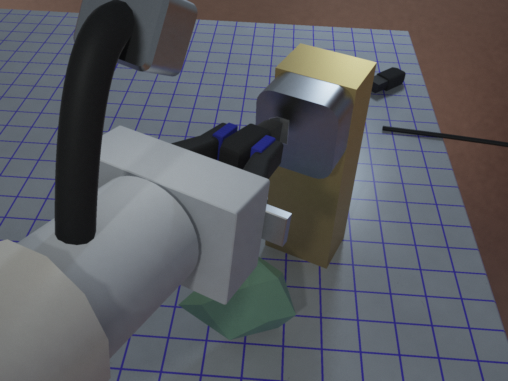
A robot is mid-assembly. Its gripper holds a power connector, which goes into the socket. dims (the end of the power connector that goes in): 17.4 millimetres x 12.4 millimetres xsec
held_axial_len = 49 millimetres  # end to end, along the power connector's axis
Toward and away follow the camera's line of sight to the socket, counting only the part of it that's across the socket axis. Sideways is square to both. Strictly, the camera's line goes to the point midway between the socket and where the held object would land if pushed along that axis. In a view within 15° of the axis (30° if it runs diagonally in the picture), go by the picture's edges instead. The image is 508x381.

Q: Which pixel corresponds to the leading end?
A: (271, 132)
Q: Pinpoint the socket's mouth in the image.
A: (278, 129)
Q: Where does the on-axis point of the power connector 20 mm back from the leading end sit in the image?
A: (255, 143)
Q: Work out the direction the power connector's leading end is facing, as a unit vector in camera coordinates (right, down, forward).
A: [0.51, -0.41, 0.76]
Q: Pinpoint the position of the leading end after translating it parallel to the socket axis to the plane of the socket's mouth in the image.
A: (278, 124)
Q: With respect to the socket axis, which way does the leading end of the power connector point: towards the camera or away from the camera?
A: away
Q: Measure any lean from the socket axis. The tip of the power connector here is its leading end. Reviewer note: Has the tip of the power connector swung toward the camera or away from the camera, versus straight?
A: The tip has swung 6° away from the camera.
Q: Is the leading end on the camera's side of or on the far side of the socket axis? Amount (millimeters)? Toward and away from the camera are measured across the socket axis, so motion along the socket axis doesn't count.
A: 3 mm to the camera's side
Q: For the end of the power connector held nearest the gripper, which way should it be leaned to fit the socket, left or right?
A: right
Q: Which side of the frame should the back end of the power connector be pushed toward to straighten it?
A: Right
